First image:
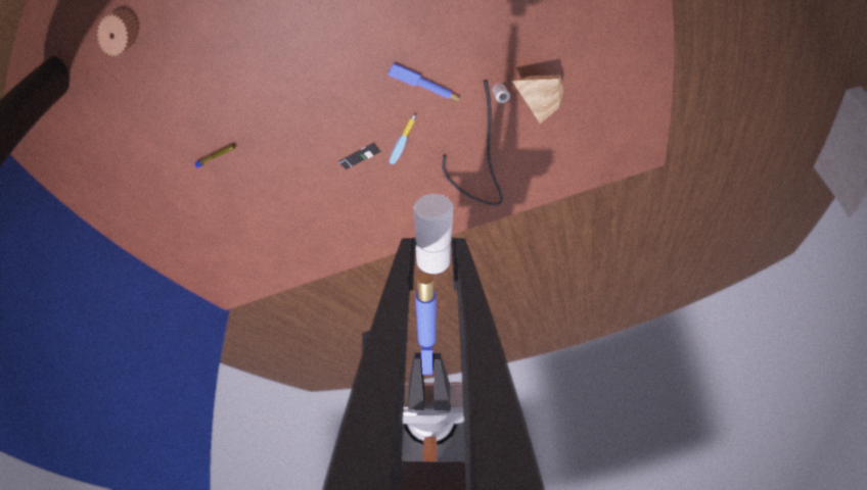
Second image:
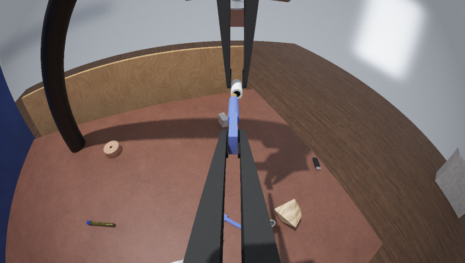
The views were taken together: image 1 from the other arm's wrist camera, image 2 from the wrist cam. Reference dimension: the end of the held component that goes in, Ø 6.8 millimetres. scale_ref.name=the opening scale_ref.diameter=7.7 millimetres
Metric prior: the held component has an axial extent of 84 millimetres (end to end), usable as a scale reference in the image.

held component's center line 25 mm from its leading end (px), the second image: (233, 106)
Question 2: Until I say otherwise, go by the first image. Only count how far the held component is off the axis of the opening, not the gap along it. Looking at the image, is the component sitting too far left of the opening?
Yes
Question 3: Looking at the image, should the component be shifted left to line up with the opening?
No
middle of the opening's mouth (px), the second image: (236, 94)
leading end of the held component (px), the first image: (425, 278)
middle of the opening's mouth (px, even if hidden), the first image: (433, 260)
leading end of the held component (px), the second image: (233, 96)
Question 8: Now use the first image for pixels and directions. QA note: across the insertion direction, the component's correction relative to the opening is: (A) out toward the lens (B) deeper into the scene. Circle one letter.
B
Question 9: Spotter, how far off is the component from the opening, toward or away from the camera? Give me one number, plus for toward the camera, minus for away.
+2 mm
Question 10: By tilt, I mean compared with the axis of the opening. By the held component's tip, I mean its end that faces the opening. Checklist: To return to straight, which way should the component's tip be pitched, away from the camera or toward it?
The tip should be pitched 6° toward the camera.
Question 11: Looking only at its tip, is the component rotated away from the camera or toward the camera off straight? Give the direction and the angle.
Away from the camera, 6°
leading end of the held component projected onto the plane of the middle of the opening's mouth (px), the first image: (425, 264)
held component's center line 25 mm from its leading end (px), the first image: (426, 312)
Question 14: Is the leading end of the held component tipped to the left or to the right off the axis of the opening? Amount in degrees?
0°
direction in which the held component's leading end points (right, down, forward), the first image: [0.01, -0.72, -0.70]
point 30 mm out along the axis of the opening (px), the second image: (237, 107)
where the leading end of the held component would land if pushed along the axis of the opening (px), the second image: (233, 92)
